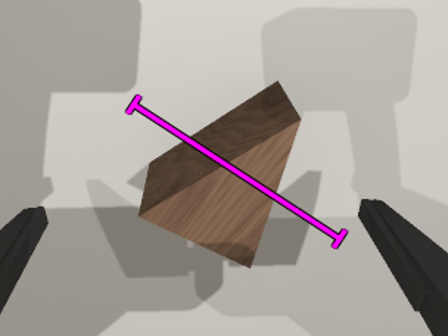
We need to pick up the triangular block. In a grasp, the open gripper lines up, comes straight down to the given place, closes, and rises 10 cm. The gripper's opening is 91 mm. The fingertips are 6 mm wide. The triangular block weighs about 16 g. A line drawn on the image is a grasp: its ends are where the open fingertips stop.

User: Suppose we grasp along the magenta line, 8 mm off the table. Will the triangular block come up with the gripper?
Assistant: Yes
